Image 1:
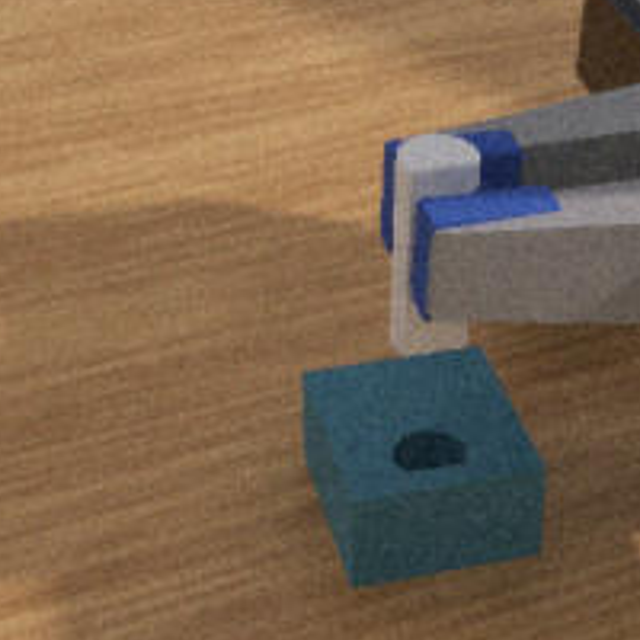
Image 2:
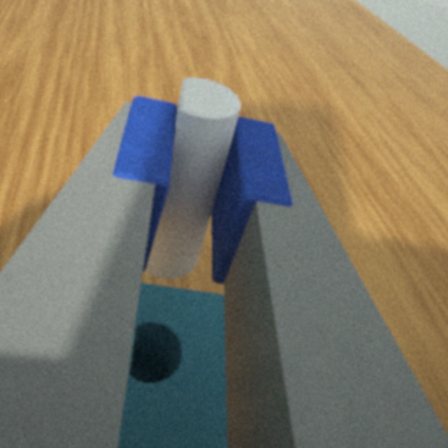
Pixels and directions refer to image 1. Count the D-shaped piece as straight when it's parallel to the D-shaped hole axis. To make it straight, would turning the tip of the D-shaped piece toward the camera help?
Yes
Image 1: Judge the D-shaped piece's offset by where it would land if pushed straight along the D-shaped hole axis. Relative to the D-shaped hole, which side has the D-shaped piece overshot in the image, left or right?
Left
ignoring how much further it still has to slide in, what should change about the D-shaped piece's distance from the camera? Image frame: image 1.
make it farther
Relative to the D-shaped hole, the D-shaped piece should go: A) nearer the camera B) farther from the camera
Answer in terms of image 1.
B
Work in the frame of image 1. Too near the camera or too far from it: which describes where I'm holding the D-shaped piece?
Too near the camera.
